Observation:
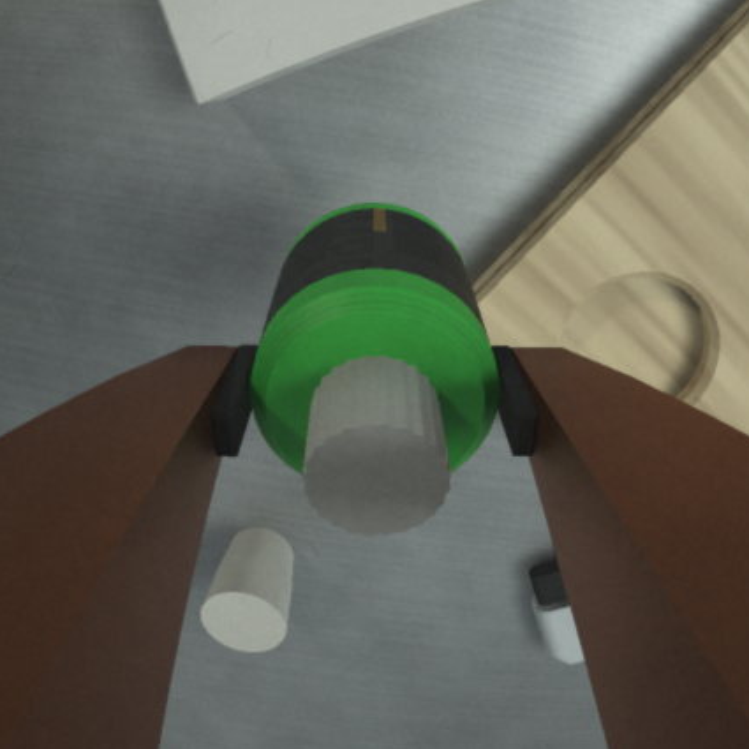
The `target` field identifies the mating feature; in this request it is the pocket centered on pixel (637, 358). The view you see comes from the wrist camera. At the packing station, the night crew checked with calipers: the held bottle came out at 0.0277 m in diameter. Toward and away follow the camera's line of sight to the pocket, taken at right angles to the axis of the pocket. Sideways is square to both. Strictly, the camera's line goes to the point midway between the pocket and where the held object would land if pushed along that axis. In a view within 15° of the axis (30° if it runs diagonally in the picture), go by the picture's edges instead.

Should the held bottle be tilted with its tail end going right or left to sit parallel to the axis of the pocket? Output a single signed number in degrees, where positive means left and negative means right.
0
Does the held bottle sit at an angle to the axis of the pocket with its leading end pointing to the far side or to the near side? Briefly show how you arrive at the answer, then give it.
Leading end at [373, 287]
30 mm back along its center line: [375, 400]
If it were straight, that would be at [358, 374]
The difference has a component of 31.1 px to the far side
At about 8.52 px/mm, that's 31.1 / 8.52 = 3.7 mm
Its tail end leans asin(3.7 / 30) = 7° that way, so its leading end points to the near side
Answer: Near side
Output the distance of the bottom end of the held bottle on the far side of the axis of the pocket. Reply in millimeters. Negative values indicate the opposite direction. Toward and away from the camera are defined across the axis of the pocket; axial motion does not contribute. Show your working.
Leading end at [373, 287], pocket at [637, 358]
Gap along the axis ≈ 25.3 mm
Pushed straight in, it lands at [381, 244]
Its miss has a component of 206.1 px to the near side
Scale that way ≈ 4.9 px/mm
Offset = 206.1 / 4.9 = 42.1 mm
Answer: -42.1
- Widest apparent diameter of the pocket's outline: 163 px
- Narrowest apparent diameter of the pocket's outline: 141 px
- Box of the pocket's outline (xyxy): [557, 280, 712, 430]
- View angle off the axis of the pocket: 30°
